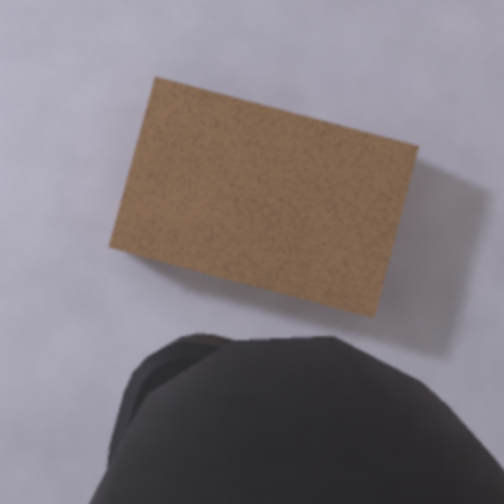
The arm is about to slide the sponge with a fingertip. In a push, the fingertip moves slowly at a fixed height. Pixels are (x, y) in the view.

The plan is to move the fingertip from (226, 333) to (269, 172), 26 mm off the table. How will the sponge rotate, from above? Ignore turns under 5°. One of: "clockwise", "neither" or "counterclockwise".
neither
